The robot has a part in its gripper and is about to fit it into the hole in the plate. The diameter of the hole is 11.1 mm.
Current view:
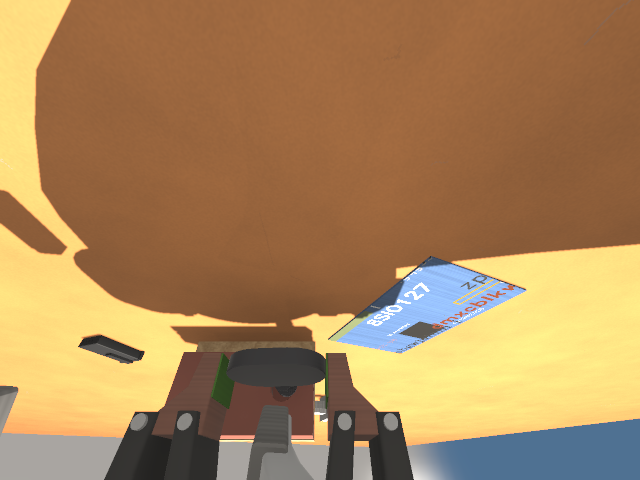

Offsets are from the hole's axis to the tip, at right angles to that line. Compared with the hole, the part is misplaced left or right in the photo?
Right
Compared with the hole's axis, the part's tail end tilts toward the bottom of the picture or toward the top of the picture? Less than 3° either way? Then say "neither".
neither
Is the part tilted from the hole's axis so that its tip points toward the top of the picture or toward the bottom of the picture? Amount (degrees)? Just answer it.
2° down
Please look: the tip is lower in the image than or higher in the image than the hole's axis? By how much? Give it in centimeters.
0.0 cm
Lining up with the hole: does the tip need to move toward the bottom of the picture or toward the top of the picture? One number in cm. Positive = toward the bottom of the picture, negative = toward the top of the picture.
0.0
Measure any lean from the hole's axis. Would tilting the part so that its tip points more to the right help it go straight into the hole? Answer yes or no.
no
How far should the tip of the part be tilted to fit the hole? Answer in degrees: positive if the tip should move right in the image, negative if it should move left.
-5°
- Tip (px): [287, 385]
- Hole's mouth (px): [282, 387]
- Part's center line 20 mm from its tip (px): [279, 372]
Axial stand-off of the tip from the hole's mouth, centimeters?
Unclear from nearly end-on: roughly 0 to 1 cm. A look from the side would settle it.
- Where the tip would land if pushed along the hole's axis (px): [288, 386]
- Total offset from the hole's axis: 0.3 cm
